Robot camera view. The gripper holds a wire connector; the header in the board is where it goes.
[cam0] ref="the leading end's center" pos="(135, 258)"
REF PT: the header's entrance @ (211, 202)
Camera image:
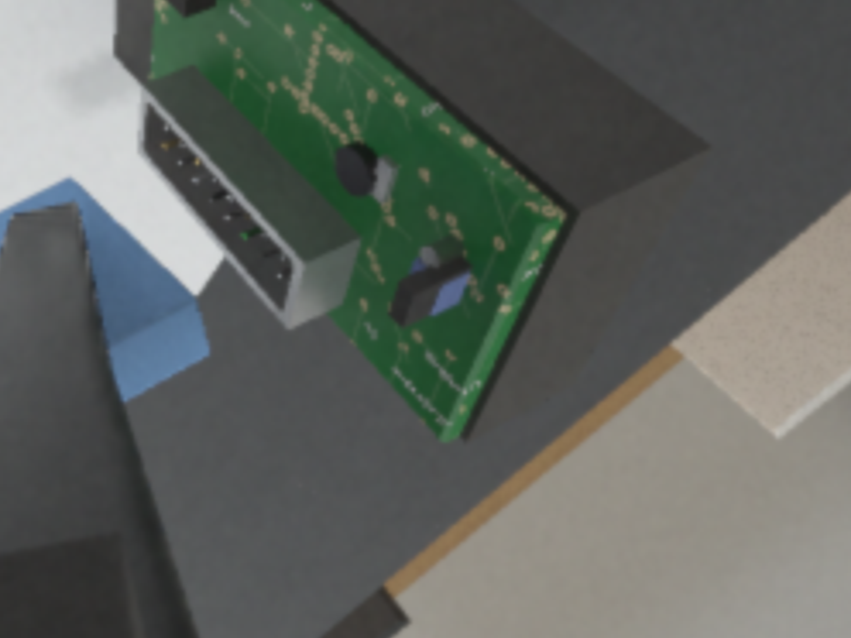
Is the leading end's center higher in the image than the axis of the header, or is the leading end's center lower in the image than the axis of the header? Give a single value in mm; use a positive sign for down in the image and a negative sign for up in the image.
3
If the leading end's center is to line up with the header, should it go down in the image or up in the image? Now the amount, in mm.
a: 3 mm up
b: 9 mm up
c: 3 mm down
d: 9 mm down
a
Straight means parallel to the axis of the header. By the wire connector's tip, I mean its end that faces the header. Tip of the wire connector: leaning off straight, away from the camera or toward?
Toward
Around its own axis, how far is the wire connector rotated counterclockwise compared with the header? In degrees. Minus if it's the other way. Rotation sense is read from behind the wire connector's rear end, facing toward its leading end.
17.1
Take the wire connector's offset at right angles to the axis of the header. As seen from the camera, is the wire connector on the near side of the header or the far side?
near
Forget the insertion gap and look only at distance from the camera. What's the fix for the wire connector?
Move it away from the camera.
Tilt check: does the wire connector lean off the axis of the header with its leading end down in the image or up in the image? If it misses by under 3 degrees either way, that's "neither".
up
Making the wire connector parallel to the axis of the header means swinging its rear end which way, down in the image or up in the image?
up
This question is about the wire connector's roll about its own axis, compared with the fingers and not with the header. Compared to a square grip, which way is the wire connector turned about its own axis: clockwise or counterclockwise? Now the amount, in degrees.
clockwise, 11.5 degrees
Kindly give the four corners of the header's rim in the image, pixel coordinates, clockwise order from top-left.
(146, 98), (294, 263), (283, 314), (142, 151)
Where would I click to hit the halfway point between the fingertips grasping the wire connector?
(65, 296)
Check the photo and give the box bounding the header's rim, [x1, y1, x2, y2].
[142, 98, 294, 314]
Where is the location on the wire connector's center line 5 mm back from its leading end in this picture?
(104, 274)
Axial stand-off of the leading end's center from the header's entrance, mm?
15 mm
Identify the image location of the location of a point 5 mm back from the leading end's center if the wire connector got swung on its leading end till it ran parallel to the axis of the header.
(104, 271)
